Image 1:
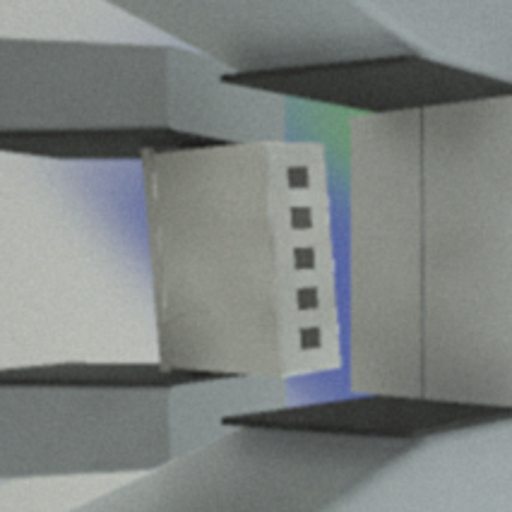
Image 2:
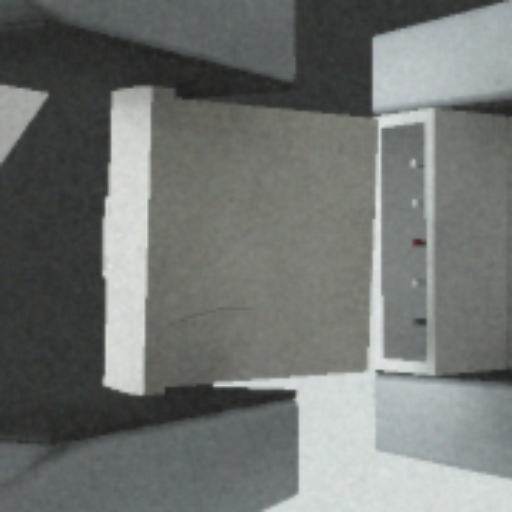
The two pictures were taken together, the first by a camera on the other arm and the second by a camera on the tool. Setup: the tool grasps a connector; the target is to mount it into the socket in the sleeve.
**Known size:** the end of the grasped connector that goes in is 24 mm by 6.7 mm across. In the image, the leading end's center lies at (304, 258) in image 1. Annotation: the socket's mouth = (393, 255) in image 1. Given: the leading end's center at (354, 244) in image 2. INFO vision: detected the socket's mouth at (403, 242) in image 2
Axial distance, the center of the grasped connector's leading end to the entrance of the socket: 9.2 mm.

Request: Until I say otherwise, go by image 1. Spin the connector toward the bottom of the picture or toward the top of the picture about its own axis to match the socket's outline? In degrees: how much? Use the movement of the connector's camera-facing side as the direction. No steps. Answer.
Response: 5° up

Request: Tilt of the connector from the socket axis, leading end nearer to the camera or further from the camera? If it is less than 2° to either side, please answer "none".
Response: none

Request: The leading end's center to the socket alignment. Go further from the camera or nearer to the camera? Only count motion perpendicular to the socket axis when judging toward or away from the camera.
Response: further

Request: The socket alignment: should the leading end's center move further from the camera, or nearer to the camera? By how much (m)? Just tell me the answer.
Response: 0.0038 m further

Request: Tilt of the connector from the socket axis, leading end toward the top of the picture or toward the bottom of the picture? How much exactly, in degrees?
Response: 0°

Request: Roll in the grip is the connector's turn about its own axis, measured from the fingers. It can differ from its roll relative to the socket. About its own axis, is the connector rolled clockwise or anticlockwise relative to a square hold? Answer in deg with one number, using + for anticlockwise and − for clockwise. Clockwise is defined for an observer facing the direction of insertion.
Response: -5

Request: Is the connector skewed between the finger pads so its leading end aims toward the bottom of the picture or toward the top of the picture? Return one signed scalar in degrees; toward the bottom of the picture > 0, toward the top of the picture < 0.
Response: 0

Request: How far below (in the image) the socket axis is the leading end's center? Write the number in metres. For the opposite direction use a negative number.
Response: 0.0001
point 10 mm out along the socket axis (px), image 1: (333, 256)
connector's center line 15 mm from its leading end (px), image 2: (217, 242)
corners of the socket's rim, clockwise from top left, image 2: (380, 127), (425, 121), (426, 362), (382, 358)
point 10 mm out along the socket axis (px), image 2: (324, 241)
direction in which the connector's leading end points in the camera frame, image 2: [0.74, -0.02, 0.67]
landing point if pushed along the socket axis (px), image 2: (427, 244)
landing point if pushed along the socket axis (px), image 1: (360, 257)

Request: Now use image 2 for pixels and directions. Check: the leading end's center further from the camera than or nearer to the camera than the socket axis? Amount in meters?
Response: 0.0038 m nearer
